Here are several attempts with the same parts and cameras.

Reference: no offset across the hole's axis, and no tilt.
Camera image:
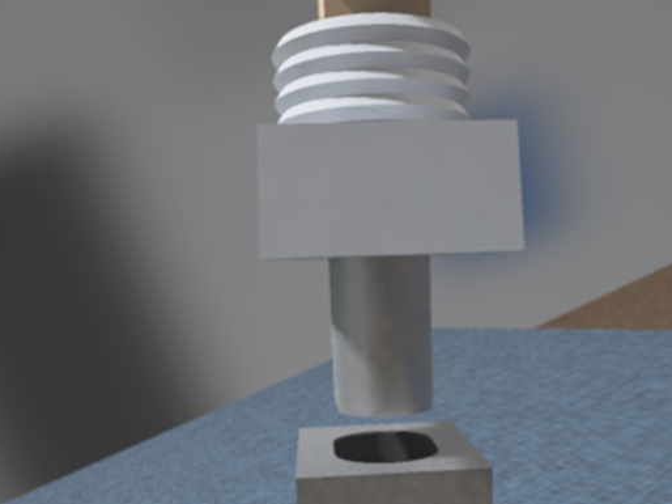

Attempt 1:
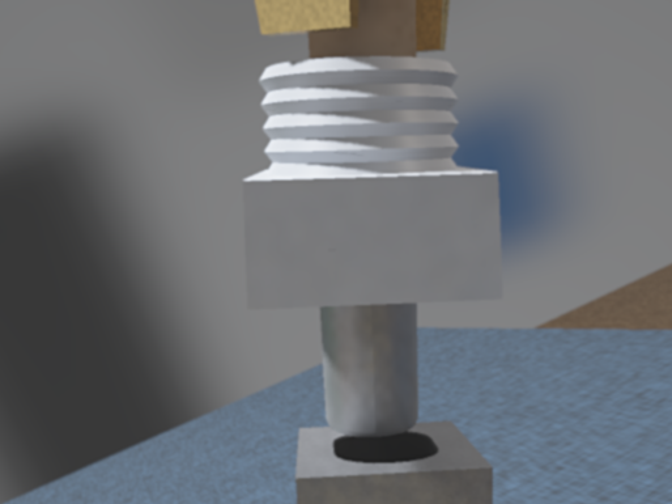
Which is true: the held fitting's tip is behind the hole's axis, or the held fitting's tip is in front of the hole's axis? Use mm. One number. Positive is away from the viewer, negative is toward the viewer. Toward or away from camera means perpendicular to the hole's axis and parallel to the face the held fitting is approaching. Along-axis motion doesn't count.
6.4
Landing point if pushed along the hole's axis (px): [372, 438]

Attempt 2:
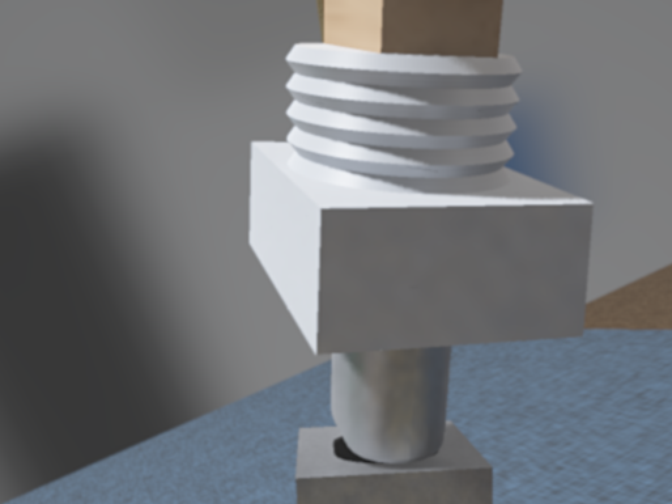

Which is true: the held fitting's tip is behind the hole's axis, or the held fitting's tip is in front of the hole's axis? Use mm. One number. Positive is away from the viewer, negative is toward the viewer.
-6.0
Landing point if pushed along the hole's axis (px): [386, 452]

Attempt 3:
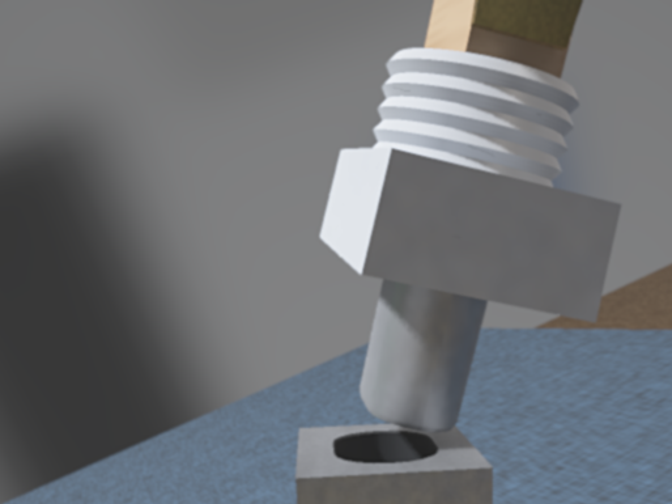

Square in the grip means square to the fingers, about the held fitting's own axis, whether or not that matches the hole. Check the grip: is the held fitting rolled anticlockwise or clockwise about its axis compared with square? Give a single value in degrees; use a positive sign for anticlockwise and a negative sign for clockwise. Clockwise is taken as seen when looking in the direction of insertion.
6

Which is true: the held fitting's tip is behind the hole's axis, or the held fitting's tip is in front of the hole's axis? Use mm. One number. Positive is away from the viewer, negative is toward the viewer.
7.1
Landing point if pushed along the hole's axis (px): [406, 436]
